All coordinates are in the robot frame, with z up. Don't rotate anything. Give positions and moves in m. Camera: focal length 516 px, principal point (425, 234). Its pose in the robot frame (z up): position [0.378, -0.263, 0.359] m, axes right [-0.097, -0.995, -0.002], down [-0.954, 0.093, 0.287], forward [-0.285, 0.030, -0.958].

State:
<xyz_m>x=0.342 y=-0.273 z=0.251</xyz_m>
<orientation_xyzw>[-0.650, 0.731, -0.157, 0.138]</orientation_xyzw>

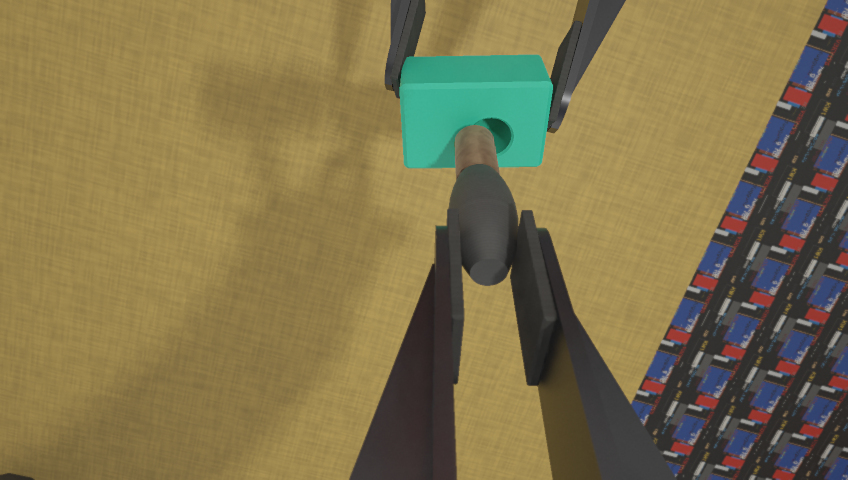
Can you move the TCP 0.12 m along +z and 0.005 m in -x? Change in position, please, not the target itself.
x=-0.005 y=0.000 z=0.120
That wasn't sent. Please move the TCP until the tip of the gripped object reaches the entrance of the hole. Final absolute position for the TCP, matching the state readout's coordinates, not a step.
x=0.342 y=-0.278 z=0.249
